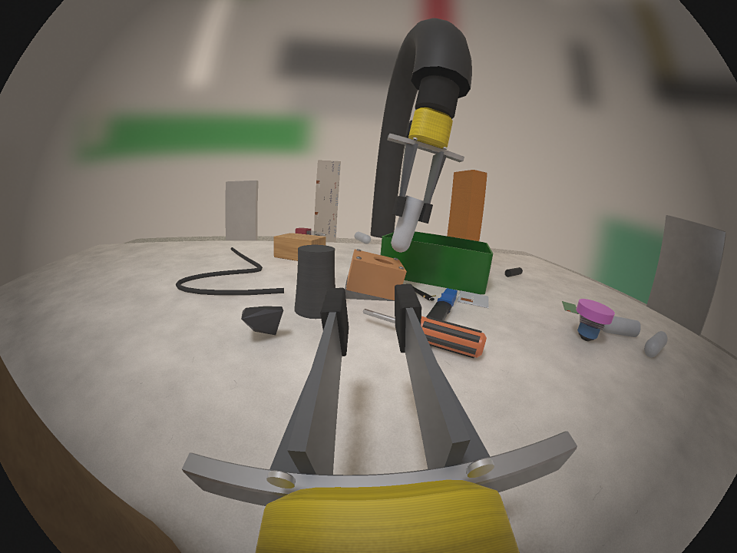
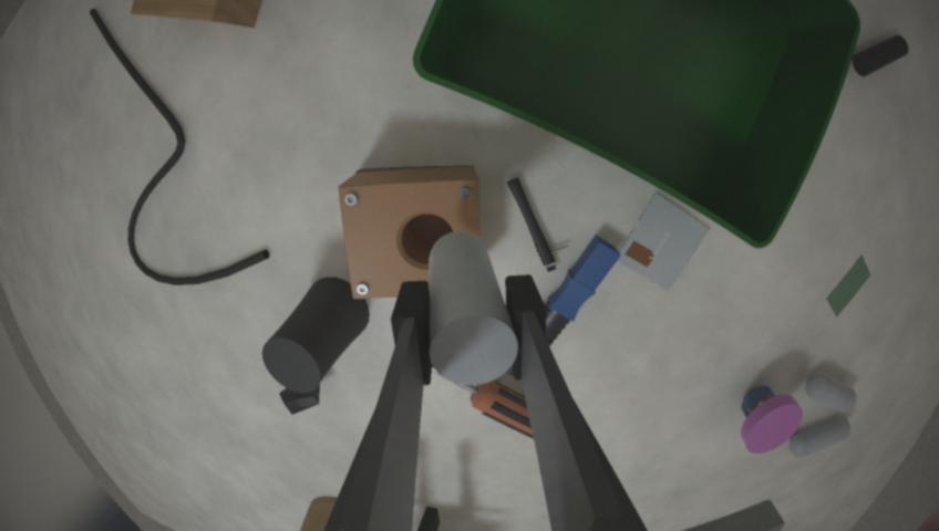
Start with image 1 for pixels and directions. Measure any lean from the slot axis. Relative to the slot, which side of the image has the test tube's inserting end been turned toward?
Left
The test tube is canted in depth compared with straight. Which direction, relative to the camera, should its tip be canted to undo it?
Toward the camera
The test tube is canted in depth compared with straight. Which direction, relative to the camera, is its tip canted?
Away from the camera
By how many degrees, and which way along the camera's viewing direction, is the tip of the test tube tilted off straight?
2° away from the camera
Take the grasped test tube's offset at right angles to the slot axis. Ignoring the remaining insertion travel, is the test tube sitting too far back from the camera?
Yes.
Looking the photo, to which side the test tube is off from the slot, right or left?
Right
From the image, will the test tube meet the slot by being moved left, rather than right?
Yes
